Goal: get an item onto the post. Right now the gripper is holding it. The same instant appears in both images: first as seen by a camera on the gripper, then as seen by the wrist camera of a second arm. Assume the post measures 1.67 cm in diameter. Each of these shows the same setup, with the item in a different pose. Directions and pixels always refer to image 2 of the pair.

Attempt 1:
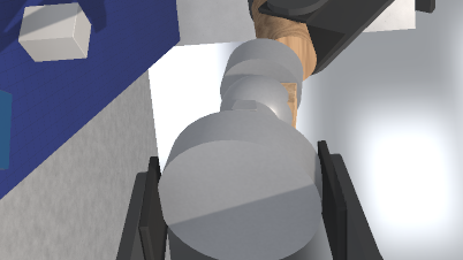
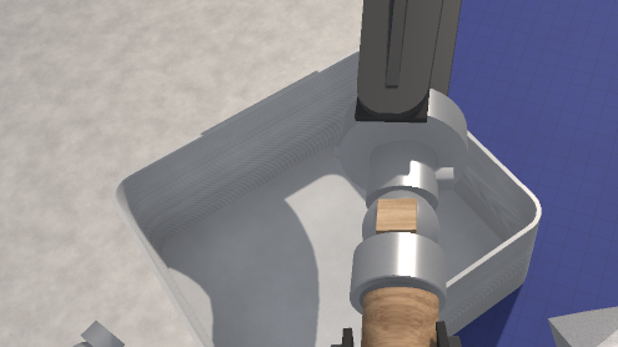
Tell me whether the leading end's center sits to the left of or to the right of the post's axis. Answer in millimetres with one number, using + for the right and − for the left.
-1

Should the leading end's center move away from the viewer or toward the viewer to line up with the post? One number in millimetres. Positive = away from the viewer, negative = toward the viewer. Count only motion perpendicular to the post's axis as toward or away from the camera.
-7

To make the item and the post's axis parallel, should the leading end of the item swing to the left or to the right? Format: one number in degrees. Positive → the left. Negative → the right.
-1
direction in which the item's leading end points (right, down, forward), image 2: [-0.02, 0.81, -0.59]
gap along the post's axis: 2 mm

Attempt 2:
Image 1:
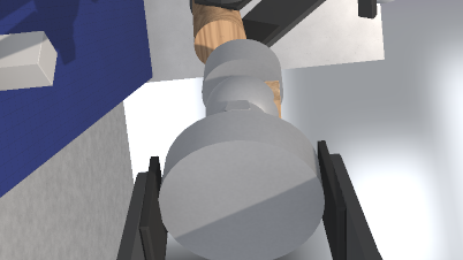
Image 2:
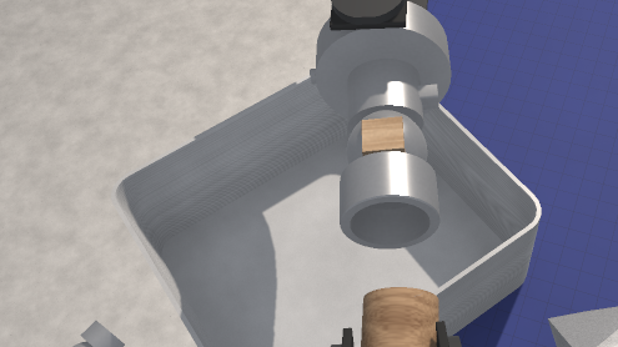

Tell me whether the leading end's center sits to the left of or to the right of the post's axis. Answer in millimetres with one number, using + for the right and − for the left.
-3

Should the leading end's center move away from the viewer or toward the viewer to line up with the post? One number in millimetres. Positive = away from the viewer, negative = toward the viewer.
+5

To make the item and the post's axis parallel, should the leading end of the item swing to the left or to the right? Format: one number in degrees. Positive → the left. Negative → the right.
+4
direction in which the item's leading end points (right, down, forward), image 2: [0.06, 0.85, -0.53]
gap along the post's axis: 16 mm

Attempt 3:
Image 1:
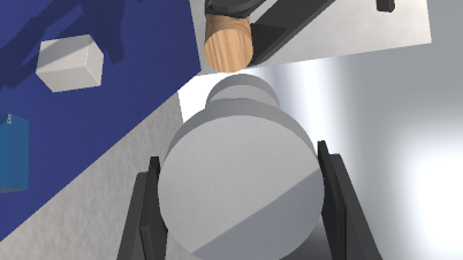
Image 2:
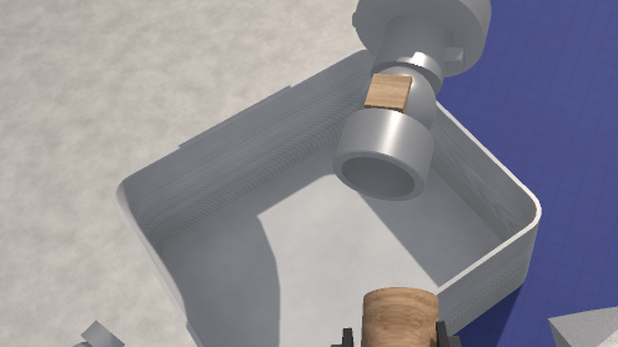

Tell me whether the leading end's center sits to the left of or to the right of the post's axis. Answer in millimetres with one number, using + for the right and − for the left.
-6

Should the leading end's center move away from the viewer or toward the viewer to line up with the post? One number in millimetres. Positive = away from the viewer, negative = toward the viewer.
+2

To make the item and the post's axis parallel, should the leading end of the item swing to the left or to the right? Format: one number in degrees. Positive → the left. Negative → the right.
-12
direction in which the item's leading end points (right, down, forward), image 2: [-0.22, 0.88, -0.41]
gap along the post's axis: 30 mm

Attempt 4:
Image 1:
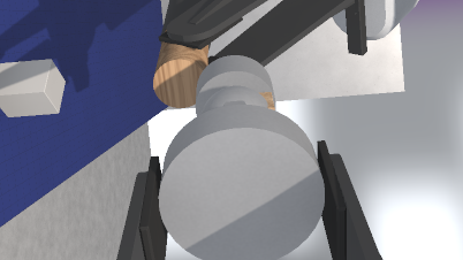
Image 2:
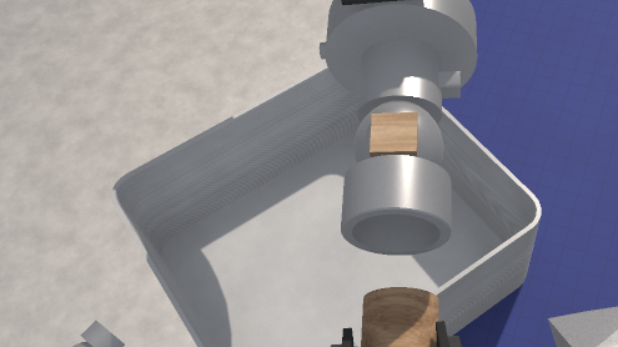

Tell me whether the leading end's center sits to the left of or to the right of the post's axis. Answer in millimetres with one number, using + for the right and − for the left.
-1

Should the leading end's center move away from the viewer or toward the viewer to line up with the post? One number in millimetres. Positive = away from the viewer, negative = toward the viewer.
+17

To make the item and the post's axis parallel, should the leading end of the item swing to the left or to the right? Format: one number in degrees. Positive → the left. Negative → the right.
0
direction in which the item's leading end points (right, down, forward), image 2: [-0.02, 0.90, -0.43]
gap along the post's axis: 8 mm

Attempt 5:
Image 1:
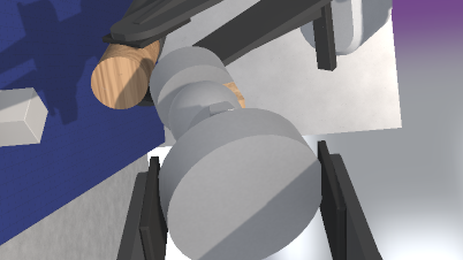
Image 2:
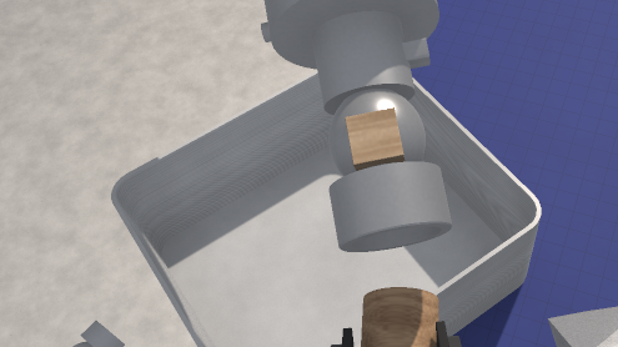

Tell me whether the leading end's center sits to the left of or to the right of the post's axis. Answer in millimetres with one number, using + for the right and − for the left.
-1

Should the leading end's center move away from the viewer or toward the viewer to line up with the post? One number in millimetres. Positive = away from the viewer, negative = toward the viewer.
+21

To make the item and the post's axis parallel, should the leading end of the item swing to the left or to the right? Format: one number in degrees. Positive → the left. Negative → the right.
+12
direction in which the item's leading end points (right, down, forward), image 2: [0.19, 0.96, -0.18]
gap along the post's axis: 5 mm

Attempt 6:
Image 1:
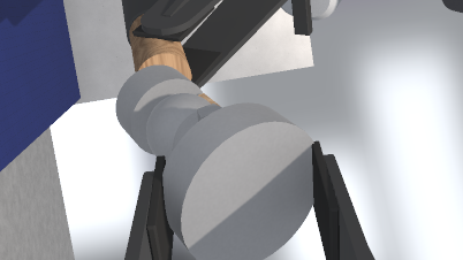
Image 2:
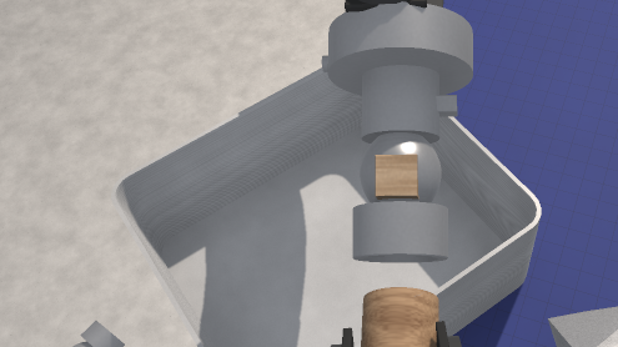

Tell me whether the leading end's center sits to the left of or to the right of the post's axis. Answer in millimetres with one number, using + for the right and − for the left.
0

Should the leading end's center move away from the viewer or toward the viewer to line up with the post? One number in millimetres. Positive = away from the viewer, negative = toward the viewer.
-5

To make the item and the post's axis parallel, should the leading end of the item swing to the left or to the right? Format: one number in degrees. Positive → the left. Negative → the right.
+1
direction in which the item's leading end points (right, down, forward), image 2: [0.00, 0.99, -0.13]
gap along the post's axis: 12 mm
